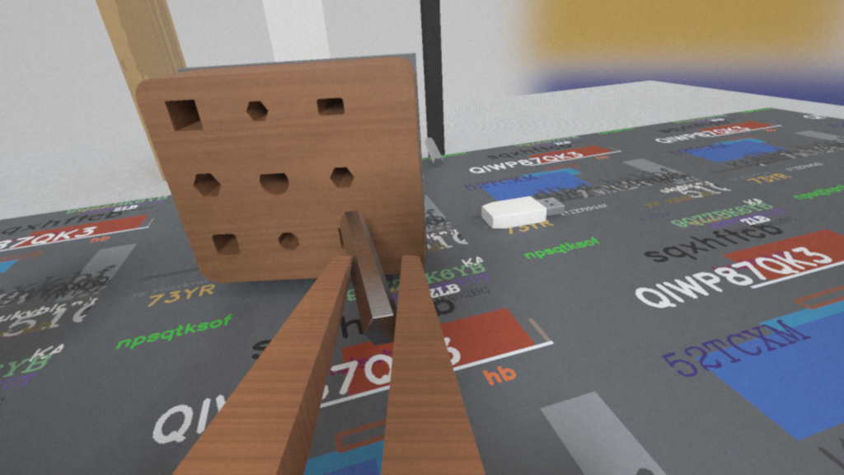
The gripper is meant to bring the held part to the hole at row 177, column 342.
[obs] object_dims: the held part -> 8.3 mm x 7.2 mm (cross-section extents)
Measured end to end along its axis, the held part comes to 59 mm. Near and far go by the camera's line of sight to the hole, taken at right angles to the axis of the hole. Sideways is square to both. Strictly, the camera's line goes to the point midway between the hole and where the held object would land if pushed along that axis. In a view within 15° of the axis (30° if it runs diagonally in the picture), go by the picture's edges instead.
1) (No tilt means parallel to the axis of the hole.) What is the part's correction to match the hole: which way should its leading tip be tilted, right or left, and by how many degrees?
Right, 13 degrees

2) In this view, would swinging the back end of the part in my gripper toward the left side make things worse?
No

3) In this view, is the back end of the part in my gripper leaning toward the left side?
No

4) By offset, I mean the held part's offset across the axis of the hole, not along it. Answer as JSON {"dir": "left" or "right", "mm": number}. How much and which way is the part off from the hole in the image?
{"dir": "right", "mm": 8.7}

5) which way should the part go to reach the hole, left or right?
left

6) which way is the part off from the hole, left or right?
right

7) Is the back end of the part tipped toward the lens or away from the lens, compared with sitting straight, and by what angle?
Toward the lens, 9°

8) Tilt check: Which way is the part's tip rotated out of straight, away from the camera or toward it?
The tip is rotated 9° away from the camera.

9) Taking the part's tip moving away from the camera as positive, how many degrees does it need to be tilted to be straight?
-9°

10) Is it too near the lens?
No

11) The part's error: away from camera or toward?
Away from the camera.

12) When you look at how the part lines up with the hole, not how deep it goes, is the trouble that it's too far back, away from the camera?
Yes
